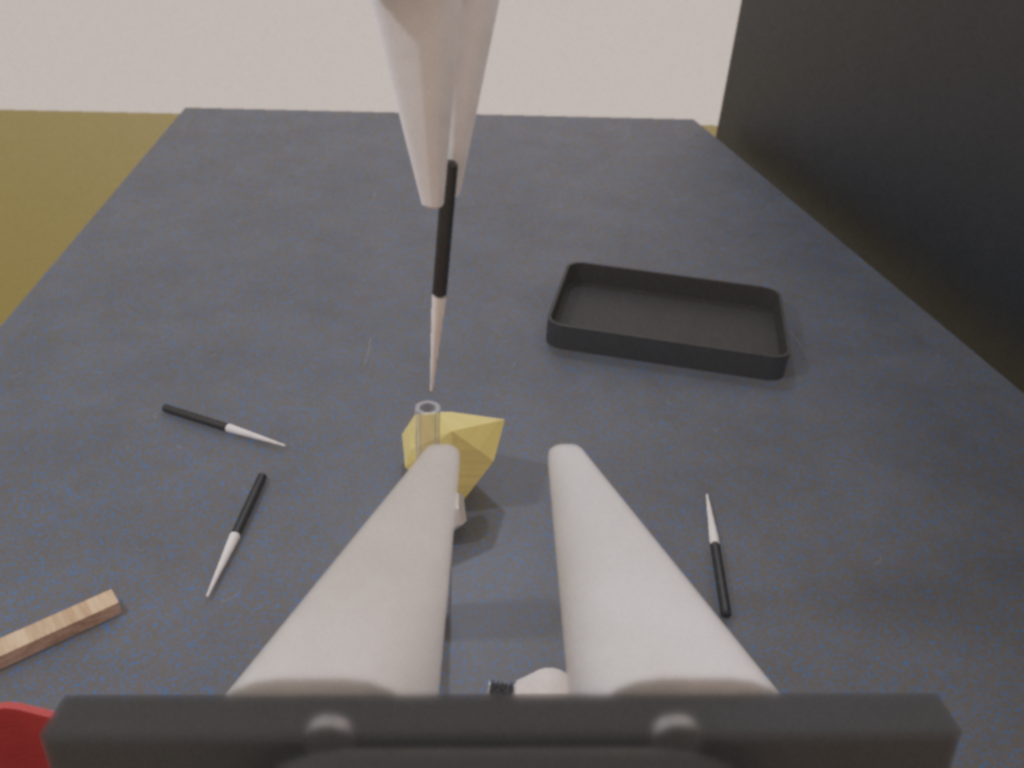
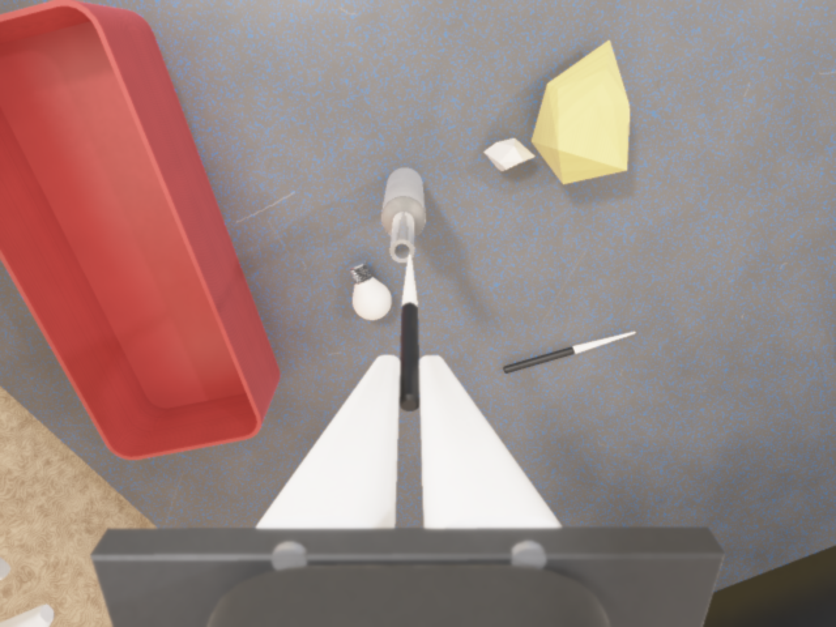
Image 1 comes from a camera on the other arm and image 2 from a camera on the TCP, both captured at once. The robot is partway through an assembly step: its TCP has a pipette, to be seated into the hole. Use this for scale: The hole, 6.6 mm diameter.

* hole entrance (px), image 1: [427, 407]
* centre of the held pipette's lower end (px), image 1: [431, 390]
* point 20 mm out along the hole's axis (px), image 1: [427, 365]
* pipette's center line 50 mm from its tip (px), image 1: [440, 280]
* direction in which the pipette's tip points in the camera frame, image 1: [-0.12, 0.82, 0.56]
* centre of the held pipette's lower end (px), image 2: [409, 256]
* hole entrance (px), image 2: [402, 251]
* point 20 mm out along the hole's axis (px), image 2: [401, 267]
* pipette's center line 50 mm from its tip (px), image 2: [409, 317]
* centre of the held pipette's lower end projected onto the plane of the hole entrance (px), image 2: [409, 251]
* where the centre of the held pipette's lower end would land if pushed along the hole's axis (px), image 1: [431, 403]
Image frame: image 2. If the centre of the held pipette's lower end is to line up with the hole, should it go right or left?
left
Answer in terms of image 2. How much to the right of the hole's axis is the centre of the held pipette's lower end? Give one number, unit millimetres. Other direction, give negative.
+3.2
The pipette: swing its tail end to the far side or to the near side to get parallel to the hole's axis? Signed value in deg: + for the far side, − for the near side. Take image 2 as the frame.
-4
